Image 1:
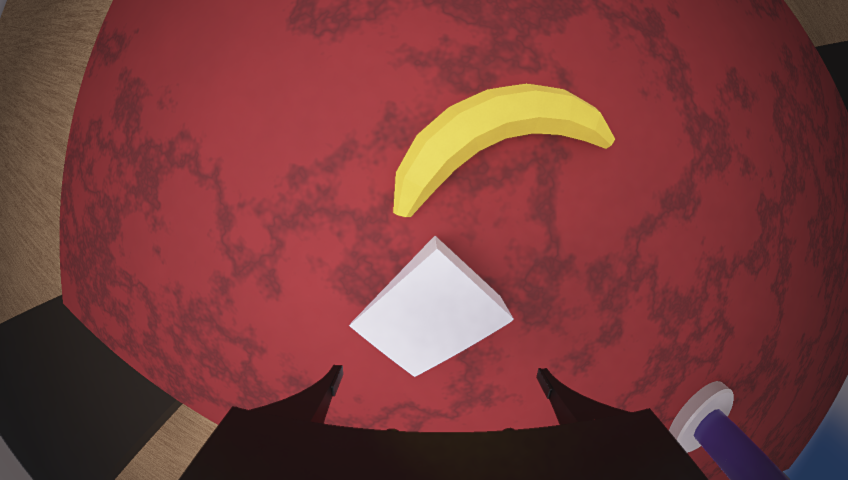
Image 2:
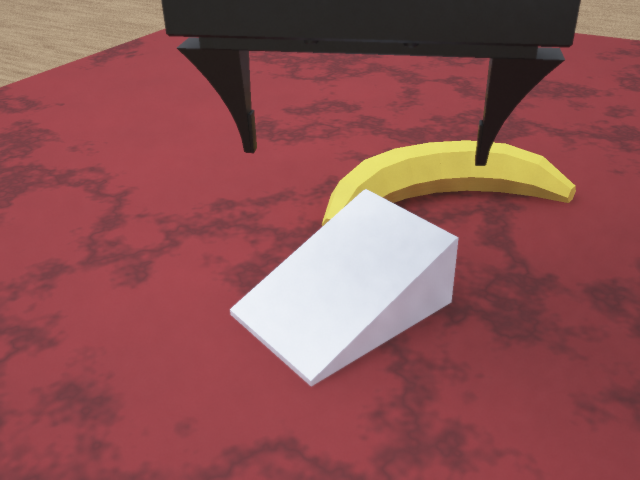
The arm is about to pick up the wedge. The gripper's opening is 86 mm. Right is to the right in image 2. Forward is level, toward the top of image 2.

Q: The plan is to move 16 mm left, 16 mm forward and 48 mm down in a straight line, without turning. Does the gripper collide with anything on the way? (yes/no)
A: yes
